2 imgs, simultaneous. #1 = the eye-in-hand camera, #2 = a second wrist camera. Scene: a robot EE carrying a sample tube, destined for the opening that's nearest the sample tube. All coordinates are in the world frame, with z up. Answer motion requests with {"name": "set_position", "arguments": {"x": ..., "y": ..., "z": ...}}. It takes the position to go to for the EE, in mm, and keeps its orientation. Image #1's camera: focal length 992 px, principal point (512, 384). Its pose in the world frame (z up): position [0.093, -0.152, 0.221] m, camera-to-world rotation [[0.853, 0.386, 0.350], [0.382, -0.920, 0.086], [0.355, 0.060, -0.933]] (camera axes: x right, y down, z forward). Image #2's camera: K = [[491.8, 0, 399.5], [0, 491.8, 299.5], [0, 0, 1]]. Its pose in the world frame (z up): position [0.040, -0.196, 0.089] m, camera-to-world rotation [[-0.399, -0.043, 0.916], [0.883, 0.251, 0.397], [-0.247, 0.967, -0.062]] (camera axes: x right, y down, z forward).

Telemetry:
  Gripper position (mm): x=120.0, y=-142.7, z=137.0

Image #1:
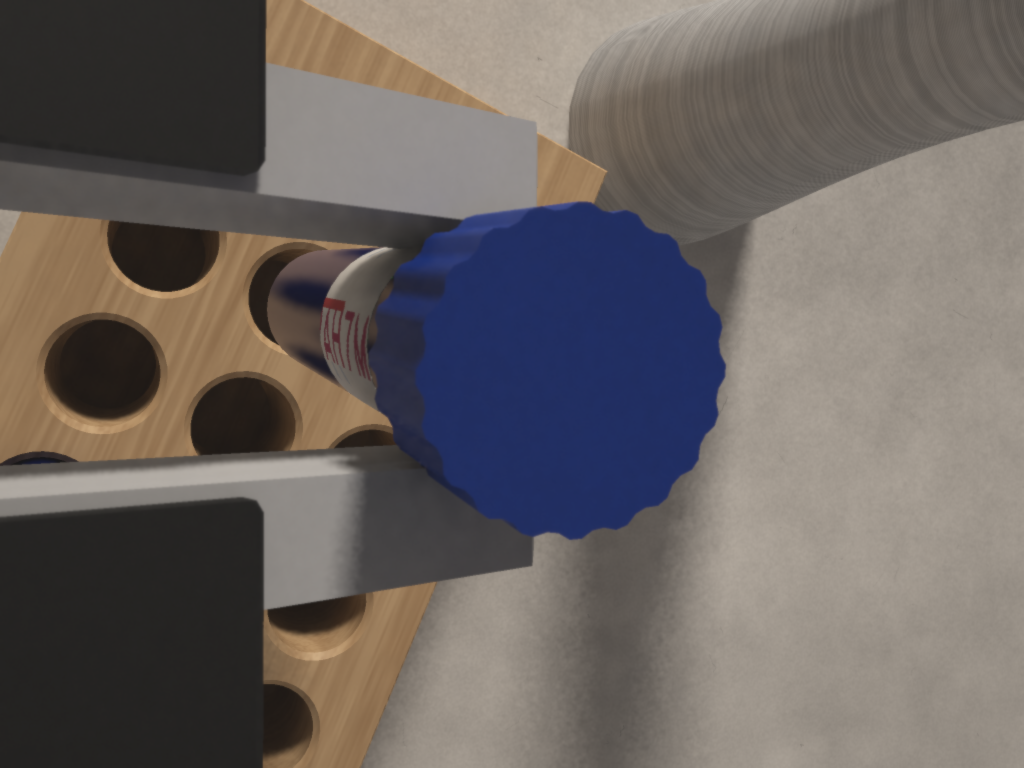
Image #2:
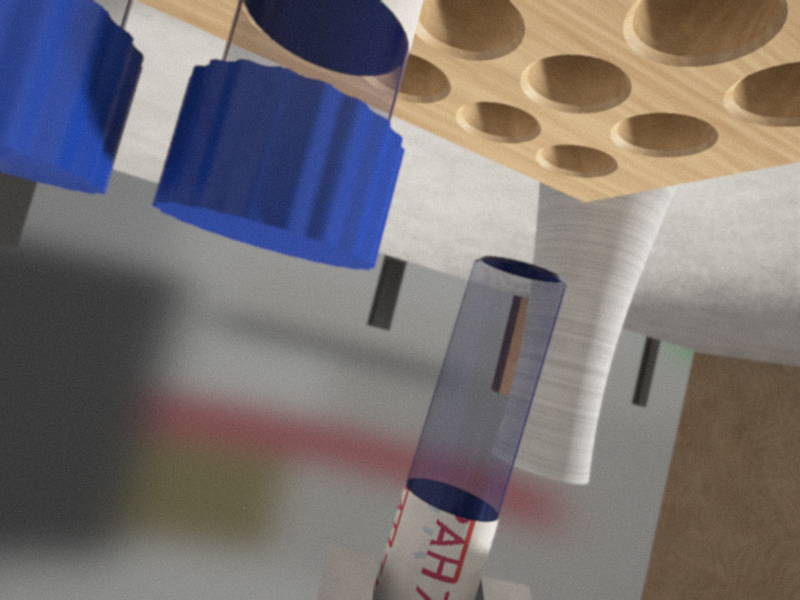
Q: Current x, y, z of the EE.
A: x=120.0, y=-142.7, z=137.0
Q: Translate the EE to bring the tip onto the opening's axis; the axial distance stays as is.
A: {"name": "set_position", "arguments": {"x": 121.1, "y": -139.7, "z": 137.0}}
